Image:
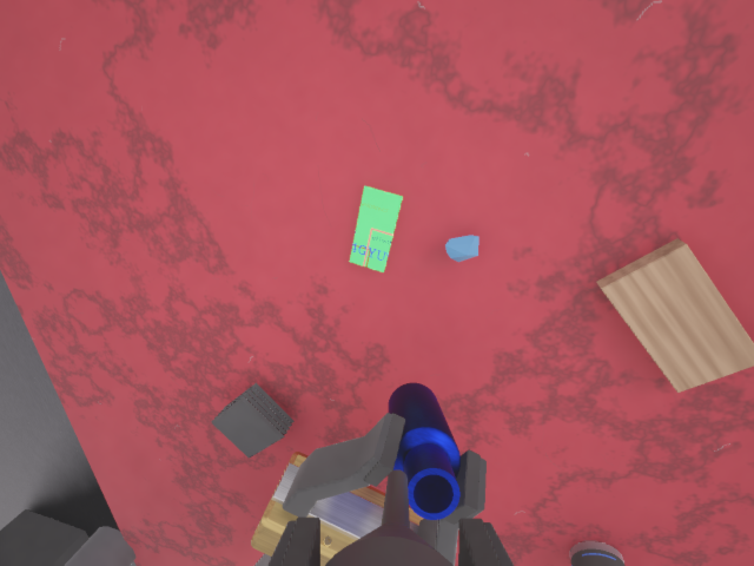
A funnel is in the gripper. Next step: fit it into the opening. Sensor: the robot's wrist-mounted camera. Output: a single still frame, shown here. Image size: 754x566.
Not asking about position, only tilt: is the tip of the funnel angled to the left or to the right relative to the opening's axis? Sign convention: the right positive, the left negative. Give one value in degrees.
+5

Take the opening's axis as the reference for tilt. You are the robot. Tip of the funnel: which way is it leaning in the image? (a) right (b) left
a

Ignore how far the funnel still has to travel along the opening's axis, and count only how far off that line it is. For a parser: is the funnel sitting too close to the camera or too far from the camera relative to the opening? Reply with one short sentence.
It is too close to the camera.

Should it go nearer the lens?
No

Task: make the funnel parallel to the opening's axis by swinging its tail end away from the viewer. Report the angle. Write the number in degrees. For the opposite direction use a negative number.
-3

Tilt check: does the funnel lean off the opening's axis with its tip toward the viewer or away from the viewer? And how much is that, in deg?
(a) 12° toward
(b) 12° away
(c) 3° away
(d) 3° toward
d

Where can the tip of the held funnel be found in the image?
(397, 478)

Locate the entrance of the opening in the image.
(433, 494)

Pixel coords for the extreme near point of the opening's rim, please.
(430, 474)

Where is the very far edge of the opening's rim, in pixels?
(436, 513)

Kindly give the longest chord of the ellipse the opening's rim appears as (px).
40 px

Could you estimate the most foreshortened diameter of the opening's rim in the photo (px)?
39 px

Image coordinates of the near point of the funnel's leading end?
(396, 469)

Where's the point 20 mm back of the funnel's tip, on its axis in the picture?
(395, 516)

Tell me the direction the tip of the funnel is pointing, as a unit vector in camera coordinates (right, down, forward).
[0.08, -0.10, 0.99]

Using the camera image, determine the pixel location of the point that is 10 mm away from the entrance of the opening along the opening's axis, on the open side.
(437, 510)

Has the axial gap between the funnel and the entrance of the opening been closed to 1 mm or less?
yes

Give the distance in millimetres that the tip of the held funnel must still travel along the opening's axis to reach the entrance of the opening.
0.5 mm

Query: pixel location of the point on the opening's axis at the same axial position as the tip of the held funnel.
(433, 494)

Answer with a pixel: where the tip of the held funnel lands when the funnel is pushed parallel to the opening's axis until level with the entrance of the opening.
(397, 478)
